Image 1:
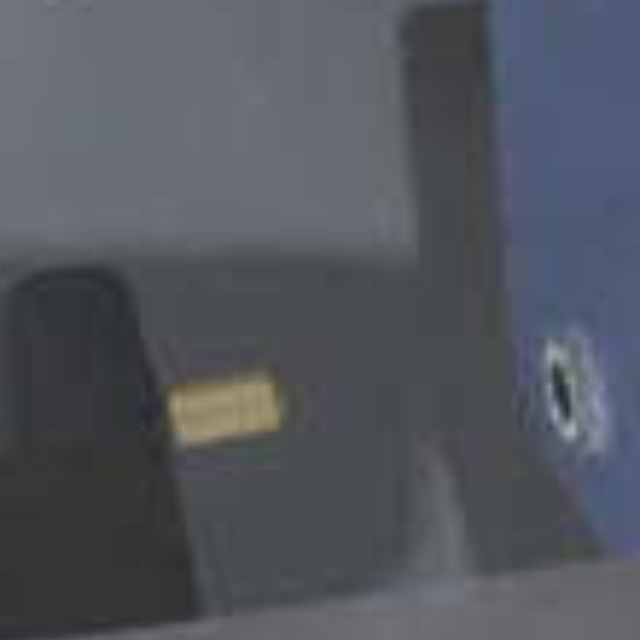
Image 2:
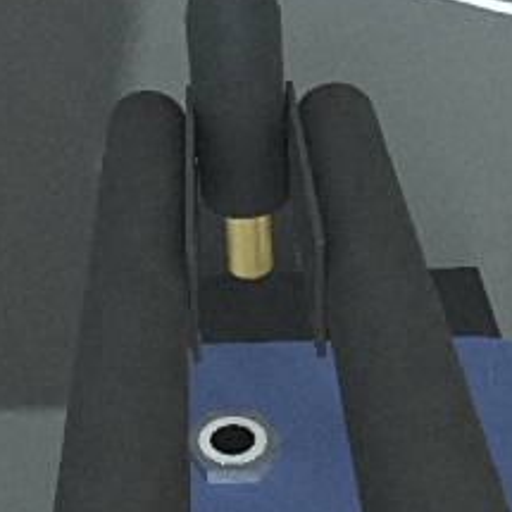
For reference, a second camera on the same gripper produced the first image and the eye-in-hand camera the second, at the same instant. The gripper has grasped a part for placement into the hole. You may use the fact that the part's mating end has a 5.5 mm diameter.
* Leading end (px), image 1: (280, 396)
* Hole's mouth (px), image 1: (561, 391)
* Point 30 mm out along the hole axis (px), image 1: (236, 446)
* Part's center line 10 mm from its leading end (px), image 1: (174, 417)
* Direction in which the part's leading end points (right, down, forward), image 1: [0.98, -0.20, -0.07]
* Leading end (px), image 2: (251, 270)
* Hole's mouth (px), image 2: (232, 439)
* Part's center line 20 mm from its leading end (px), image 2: (240, 129)
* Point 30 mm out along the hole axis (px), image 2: (222, 246)
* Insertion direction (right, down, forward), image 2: [0.06, 0.92, 0.38]
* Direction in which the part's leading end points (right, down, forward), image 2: [0.09, 0.92, 0.39]
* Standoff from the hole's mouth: 0.0252 m
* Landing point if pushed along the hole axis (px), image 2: (258, 430)
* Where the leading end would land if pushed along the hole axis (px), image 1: (553, 350)
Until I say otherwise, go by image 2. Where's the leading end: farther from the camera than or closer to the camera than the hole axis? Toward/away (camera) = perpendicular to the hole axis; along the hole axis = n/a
Farther
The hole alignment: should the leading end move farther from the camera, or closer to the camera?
Closer
